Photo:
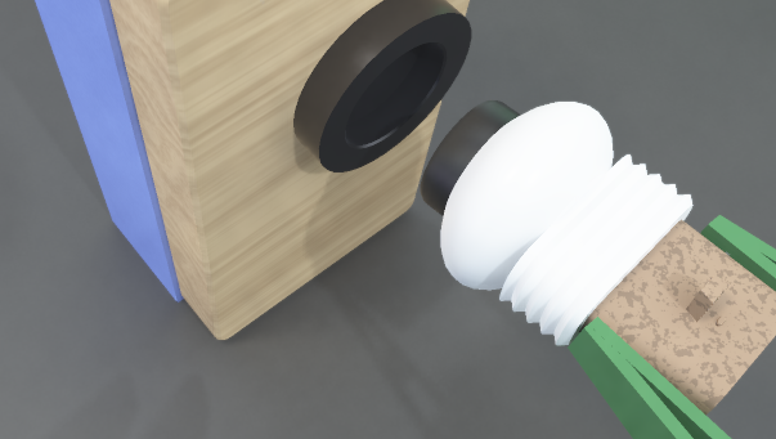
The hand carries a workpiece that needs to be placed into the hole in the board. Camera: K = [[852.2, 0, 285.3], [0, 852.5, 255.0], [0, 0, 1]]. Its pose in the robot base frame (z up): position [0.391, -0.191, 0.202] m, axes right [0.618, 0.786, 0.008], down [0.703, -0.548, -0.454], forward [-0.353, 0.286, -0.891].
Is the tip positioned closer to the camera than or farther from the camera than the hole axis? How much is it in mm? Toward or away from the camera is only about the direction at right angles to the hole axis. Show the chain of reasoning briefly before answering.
Tip at [459, 150], hole at [396, 97]
Gap along the axis ≈ 16.3 mm
Pushed straight in, it lands at [397, 90]
Its miss has a component of 4.2 px closer to the camera
Scale that way ≈ 2.18 px/mm
Offset = 4.2 / 2.18 = 1.9 mm
Final answer: 1.9 mm closer

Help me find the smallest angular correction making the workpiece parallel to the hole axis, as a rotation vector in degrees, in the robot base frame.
[0, 5, -5]

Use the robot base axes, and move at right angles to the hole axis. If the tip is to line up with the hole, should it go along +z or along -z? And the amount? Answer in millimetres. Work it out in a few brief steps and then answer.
Move down in the image ≈ 0.9 mm, along [0.00, -0.85, -0.52]
Move farther from the camera ≈ 1.9 mm, along [0.00, 0.52, -0.85]
z: 0.9 × -0.52 + 1.9 × -0.85 = -2.1 mm
Final answer: 2.1 mm -z

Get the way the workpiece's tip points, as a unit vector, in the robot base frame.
[-0.99, -0.10, -0.08]

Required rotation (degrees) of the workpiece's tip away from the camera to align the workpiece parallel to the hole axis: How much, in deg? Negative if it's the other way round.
-1

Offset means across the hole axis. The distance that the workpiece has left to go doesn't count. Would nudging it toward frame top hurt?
Yes

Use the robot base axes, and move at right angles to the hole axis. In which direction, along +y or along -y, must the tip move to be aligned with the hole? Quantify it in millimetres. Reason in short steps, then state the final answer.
Move down in the image ≈ 0.9 mm, along [0.00, -0.85, -0.52]
Move farther from the camera ≈ 1.9 mm, along [0.00, 0.52, -0.85]
y: 0.9 × -0.85 + 1.9 × 0.52 = 0.2 mm
Final answer: 0.2 mm +y
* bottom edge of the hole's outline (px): [351, 145]
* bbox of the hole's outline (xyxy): [346, 44, 444, 146]
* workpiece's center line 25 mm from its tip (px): [578, 237]
